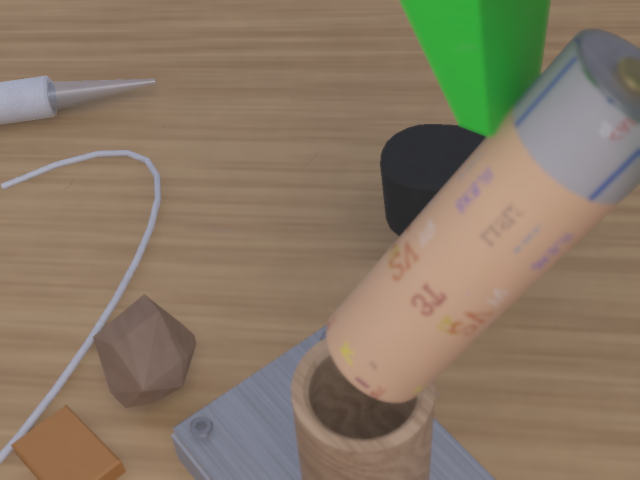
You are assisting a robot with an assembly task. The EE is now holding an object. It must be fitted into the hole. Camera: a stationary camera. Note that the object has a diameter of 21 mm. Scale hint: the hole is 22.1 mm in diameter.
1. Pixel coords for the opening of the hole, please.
(363, 388)
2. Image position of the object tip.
(376, 352)
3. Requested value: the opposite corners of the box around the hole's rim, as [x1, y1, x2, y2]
[308, 342, 418, 436]
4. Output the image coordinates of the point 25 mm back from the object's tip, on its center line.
(454, 271)
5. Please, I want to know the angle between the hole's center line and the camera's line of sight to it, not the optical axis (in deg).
32
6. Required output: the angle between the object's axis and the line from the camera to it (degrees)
48
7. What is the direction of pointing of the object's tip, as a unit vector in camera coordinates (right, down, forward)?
[-0.48, 0.60, 0.63]
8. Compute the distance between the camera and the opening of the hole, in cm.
21.8 cm
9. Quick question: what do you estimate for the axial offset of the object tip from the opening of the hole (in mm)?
23
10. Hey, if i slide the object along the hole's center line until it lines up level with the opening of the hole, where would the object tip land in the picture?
(377, 419)
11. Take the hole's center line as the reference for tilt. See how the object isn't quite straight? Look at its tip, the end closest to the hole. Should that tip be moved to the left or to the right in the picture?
Right
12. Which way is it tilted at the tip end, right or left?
left
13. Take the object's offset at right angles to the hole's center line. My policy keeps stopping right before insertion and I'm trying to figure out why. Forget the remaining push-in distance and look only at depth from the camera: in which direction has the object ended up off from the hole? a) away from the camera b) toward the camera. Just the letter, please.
b
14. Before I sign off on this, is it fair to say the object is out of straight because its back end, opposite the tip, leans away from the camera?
Yes
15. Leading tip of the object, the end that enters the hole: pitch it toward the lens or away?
Away
